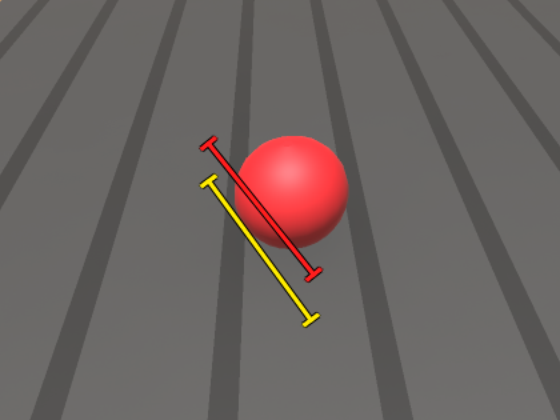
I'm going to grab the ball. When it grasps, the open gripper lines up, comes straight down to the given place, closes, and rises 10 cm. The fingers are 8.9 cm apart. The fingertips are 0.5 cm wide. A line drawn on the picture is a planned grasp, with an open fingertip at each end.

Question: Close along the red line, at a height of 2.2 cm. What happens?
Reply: It slips out of the fingers as they lift.
